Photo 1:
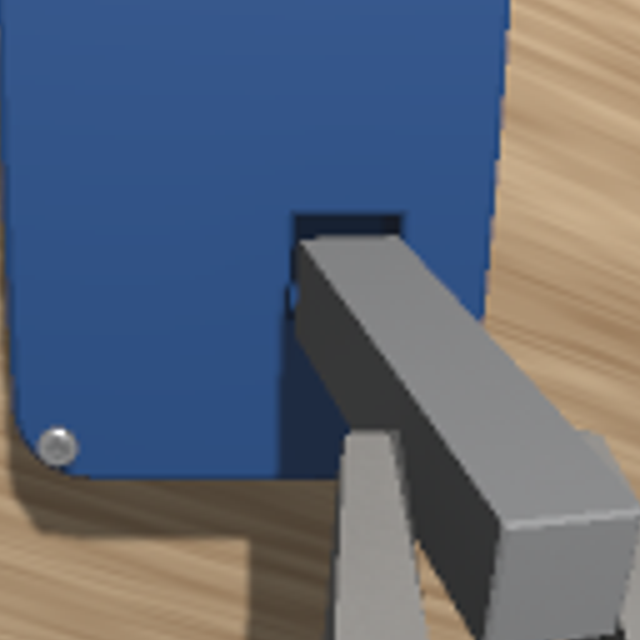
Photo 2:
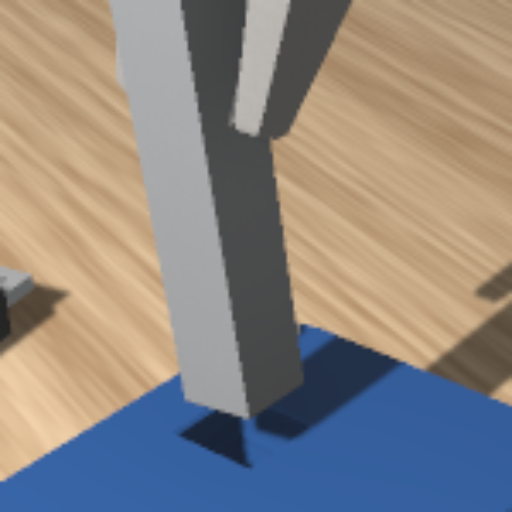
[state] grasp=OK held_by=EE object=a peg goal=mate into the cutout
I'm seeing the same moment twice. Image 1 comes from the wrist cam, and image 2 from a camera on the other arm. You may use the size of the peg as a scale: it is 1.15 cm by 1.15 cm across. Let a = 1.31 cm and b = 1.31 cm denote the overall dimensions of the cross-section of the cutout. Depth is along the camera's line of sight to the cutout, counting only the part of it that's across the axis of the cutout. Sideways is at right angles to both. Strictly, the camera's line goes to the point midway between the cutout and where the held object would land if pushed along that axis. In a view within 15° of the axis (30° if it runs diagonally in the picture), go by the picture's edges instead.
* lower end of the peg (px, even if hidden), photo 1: (345, 284)
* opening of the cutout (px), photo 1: (345, 269)
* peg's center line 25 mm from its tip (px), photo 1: (414, 377)
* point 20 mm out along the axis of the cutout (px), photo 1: (371, 336)
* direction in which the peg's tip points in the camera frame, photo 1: [-0.14, -0.43, 0.89]
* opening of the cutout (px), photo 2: (244, 427)
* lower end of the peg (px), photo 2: (245, 394)
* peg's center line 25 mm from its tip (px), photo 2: (216, 218)
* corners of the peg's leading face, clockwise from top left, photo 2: (190, 402), (241, 369), (300, 385), (249, 419)
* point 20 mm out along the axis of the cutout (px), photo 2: (238, 300)
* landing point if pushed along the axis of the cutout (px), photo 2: (247, 431)
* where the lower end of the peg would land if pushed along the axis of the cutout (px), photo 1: (338, 265)
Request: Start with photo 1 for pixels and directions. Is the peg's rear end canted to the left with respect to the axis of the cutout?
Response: no
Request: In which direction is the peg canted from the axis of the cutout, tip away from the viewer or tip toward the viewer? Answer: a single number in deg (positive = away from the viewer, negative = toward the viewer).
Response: -3
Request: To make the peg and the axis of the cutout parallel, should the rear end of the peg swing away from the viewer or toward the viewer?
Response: toward
